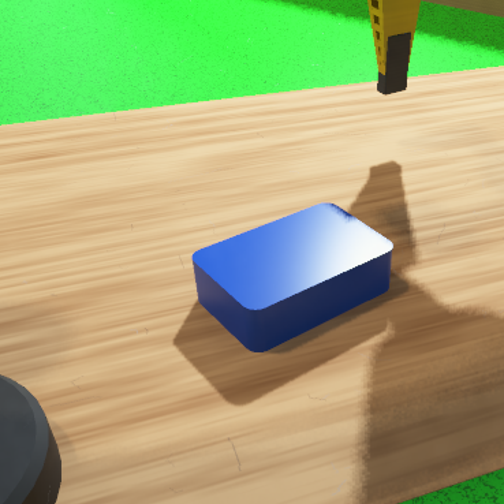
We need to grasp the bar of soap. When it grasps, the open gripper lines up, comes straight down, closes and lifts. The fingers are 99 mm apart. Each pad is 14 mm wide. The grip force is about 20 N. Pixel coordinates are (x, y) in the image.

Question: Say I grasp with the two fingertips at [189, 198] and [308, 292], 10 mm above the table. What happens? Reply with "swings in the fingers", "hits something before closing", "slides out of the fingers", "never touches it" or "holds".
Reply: hits something before closing
